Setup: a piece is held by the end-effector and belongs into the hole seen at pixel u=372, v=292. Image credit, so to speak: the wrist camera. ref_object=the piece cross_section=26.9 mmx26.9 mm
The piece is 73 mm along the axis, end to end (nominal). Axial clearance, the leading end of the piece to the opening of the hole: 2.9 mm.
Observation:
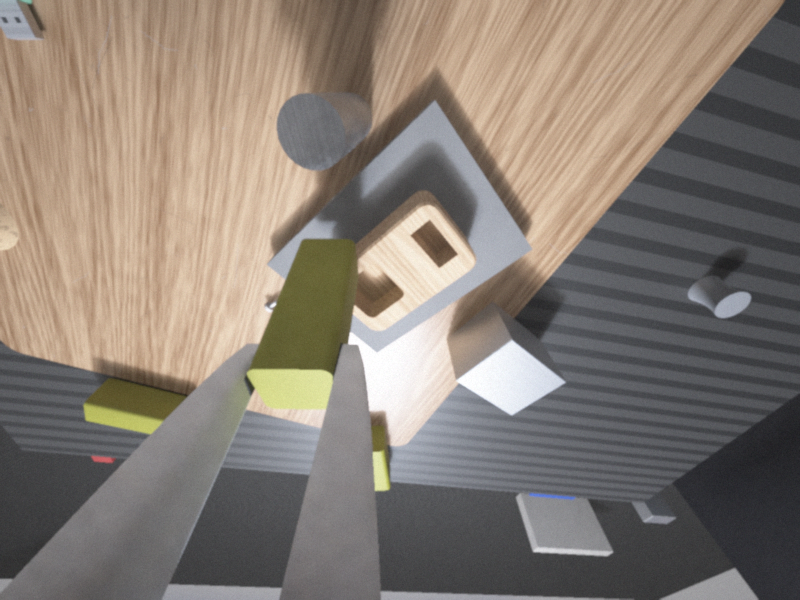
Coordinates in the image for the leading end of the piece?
x=330, y=261
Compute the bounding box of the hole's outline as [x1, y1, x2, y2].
[338, 261, 406, 320]
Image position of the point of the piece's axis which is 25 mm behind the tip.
x=322, y=294
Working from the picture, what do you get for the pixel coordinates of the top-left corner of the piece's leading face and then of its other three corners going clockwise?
x=299, y=238, x=355, y=239, x=359, y=281, x=309, y=280
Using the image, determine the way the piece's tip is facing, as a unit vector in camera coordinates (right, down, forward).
[0.00, -0.70, 0.71]
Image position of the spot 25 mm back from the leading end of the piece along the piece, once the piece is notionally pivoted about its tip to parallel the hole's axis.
x=321, y=285
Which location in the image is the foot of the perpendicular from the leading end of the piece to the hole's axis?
x=372, y=295
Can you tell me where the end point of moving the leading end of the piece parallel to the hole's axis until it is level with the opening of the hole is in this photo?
x=331, y=258
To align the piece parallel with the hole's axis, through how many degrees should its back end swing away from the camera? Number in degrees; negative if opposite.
-11.1
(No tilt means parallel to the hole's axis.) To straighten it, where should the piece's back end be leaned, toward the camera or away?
It should be leaned toward the camera.
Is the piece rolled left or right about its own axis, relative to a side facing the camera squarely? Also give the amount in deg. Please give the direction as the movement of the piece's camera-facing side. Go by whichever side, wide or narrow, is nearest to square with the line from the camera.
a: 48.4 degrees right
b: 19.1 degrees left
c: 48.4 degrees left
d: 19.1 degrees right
b
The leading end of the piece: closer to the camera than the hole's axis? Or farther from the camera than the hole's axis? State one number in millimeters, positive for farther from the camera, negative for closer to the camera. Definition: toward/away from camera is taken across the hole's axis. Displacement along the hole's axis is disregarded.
-15.1
